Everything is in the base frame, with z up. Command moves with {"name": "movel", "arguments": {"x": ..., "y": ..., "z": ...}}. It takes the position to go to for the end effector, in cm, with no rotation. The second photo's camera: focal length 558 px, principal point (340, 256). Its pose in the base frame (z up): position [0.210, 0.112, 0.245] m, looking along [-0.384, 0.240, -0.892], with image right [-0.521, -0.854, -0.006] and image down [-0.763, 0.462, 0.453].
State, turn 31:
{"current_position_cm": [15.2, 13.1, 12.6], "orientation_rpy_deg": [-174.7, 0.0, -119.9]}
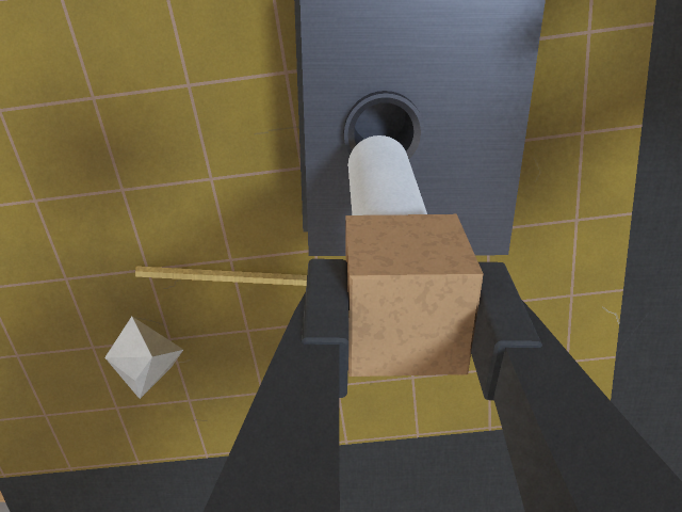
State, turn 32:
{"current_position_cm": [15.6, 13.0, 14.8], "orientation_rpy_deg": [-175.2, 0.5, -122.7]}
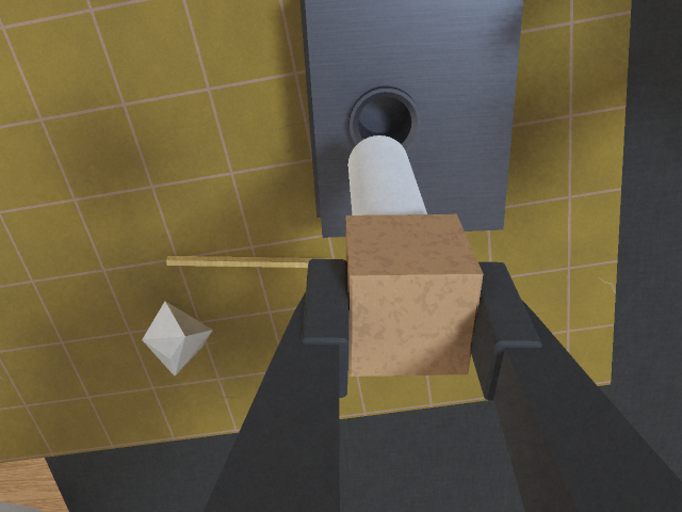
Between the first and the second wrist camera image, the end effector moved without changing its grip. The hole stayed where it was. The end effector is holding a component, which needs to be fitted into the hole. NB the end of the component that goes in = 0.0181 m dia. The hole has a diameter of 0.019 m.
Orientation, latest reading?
[-175.2, 0.5, -122.7]

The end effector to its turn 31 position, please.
{"name": "movel", "arguments": {"x": 15.2, "y": 13.1, "z": 12.6}}
